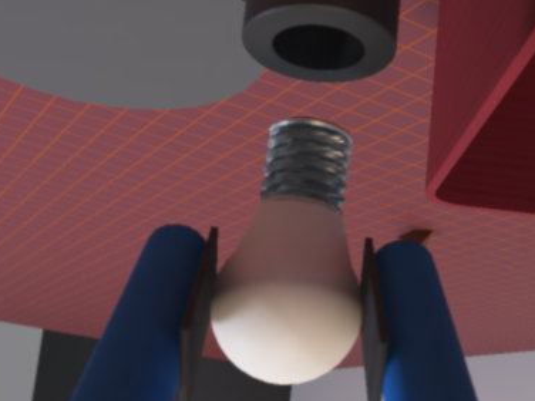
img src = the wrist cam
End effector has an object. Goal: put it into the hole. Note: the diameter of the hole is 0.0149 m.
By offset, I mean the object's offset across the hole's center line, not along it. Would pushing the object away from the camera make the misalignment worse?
Yes
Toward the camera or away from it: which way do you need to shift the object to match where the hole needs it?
Toward
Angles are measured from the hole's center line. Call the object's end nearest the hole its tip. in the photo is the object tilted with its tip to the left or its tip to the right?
right
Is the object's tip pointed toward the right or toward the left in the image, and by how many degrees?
Toward the right, 2.2°
